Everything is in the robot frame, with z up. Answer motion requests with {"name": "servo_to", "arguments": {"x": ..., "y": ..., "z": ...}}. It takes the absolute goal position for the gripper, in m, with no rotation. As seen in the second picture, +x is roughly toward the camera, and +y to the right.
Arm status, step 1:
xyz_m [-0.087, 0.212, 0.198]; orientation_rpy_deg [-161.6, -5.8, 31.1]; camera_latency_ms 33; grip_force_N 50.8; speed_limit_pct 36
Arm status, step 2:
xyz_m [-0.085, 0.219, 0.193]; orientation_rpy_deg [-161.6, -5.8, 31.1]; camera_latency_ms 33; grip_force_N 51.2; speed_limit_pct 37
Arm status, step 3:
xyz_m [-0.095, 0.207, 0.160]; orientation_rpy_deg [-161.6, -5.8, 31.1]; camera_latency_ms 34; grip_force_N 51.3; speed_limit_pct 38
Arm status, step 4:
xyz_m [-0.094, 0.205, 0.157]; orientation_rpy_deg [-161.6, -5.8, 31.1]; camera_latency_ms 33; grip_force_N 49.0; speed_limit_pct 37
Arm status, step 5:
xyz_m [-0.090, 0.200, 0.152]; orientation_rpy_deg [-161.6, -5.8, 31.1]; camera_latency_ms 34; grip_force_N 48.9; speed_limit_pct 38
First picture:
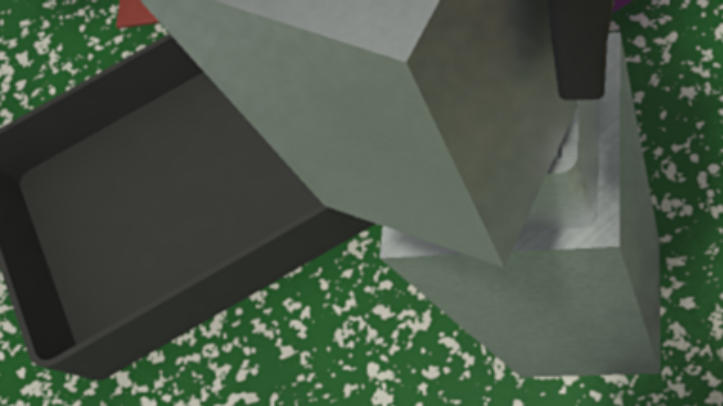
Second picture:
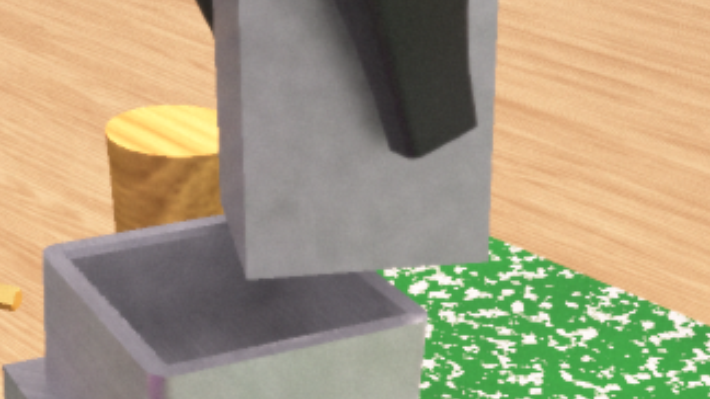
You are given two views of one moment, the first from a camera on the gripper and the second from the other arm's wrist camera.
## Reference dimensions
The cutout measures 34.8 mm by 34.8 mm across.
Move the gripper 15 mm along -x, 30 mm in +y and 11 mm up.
{"name": "servo_to", "arguments": {"x": -0.105, "y": 0.230, "z": 0.163}}
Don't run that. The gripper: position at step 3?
[-0.095, 0.207, 0.160]
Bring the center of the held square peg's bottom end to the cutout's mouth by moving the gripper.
{"name": "servo_to", "arguments": {"x": -0.080, "y": 0.184, "z": 0.147}}
